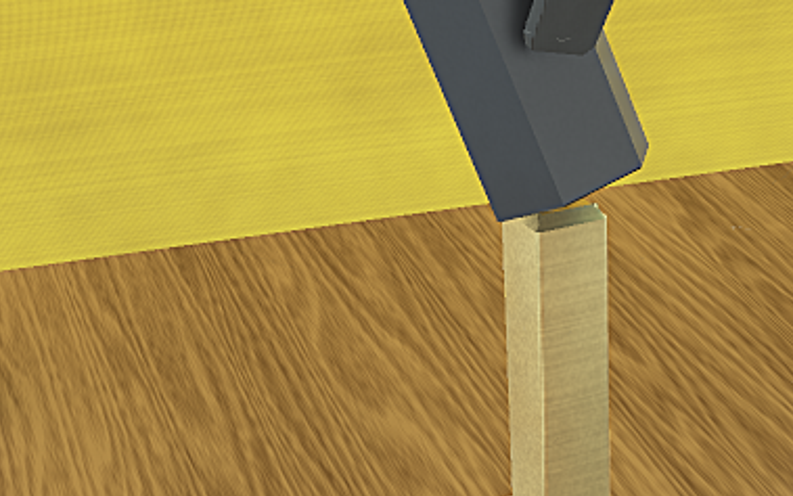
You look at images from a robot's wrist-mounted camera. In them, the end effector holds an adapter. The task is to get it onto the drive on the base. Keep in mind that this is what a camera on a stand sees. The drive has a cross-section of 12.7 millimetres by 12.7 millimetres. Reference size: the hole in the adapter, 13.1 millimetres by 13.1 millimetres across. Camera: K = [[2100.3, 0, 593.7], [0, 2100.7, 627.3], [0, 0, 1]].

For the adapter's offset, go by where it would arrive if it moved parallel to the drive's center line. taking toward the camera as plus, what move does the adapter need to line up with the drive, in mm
-7.1 mm
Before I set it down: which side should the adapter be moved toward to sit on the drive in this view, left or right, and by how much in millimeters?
Left, 3.3 millimeters
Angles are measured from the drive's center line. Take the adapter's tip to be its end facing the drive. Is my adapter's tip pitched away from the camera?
No.
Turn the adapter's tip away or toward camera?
away
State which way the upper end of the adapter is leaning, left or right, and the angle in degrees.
Left, 21.2 degrees
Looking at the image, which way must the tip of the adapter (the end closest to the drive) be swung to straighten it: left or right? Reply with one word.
left
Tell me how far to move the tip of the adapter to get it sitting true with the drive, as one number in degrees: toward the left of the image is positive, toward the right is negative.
21.2°
